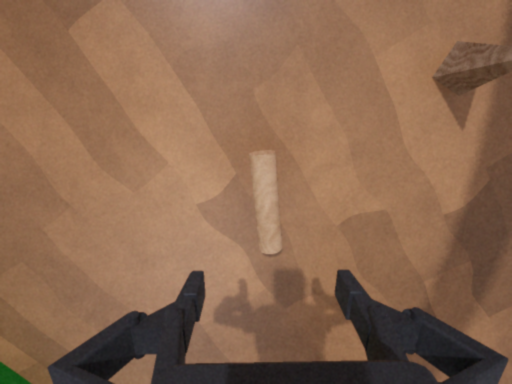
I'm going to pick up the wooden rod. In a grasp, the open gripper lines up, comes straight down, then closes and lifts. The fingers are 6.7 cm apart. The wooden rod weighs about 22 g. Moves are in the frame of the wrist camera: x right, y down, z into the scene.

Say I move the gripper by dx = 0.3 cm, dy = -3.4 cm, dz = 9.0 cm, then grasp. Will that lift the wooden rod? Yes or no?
No

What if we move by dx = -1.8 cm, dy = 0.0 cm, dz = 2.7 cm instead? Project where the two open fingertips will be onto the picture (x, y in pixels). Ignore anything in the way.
(185, 267) and (293, 266)

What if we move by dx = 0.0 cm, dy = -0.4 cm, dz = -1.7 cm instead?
(197, 287) and (347, 286)
